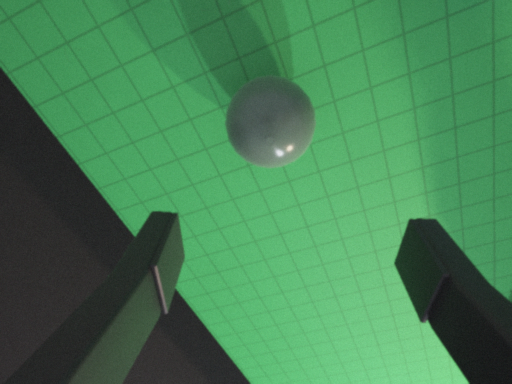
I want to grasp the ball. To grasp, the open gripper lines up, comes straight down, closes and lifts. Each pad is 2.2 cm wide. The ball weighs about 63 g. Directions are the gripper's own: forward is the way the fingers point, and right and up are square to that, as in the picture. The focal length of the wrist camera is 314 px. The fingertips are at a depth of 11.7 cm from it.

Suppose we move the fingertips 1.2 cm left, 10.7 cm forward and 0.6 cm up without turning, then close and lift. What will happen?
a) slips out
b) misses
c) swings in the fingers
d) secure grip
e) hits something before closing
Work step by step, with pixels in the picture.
Open fingertips: [201, 119] and [326, 122]
Their height above the table: 3.0 cm
Way in: clear.
The fingers overlap it by 2.9 cm from their tips.
Width at the pads: 5.8 cm
Once gripped, the pads press on it about 5° from head-on.
Weight: about 63 g
Center of mass: [270, 123], 0.2 cm horizontally from the middle of where it's gripped
The pads can hold that.
Answer: d

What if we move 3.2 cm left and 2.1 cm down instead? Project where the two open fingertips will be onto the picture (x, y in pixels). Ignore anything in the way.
[110, 272] and [306, 279]

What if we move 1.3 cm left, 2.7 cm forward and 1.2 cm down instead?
[172, 216] and [346, 220]
